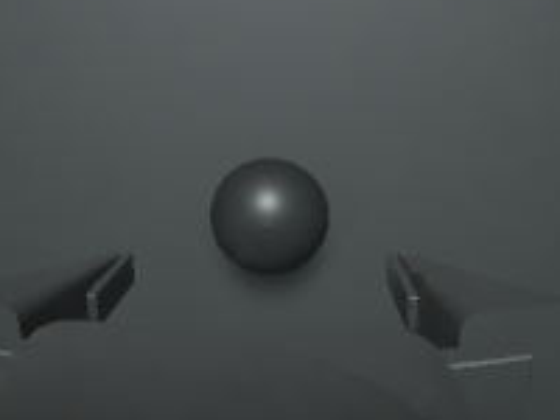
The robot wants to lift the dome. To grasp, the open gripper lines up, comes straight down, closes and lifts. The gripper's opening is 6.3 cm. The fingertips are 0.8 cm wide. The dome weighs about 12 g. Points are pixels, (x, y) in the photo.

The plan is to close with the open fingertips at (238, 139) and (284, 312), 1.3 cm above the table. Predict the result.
It slips out of the fingers as they lift.
